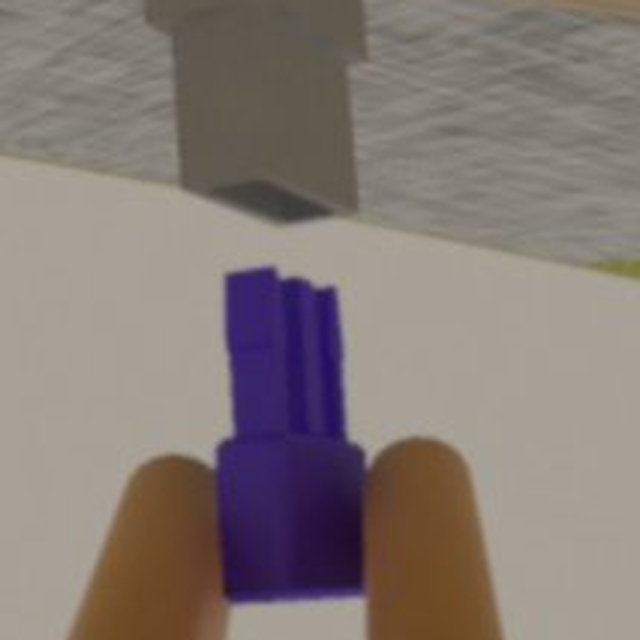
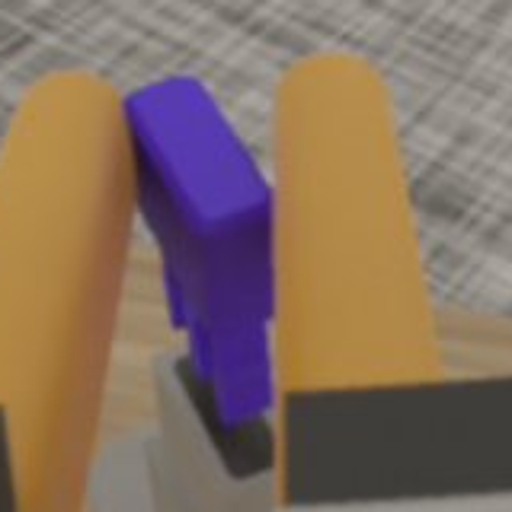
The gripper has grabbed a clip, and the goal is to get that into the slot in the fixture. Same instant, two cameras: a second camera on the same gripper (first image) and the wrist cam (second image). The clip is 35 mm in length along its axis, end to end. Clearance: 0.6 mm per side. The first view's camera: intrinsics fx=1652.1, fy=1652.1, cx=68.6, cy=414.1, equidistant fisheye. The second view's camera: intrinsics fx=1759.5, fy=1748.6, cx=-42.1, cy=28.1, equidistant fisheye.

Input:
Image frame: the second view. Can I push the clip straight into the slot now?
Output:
Yes. It's lined up and straight, so push it straight in.
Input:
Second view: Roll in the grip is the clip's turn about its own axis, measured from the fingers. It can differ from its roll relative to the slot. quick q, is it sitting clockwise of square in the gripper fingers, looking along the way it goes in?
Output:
no
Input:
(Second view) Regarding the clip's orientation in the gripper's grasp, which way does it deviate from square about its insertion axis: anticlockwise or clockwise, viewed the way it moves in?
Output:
Anticlockwise
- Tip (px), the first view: (282, 280)
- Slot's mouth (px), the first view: (273, 202)
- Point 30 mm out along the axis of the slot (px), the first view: (290, 470)
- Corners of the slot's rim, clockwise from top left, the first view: (202, 190), (260, 179), (340, 213), (285, 223)
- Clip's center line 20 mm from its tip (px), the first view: (293, 460)
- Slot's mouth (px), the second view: (227, 410)
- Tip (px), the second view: (220, 363)
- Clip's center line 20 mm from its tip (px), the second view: (207, 246)
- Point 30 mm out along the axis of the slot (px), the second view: (211, 240)
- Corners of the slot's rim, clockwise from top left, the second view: (169, 361), (222, 341), (289, 461), (233, 483)
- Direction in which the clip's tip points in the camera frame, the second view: [0.17, 0.76, 0.63]
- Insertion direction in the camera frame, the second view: [0.17, 0.76, 0.63]
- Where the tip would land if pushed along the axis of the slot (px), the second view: (224, 409)
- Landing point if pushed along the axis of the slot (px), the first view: (277, 202)
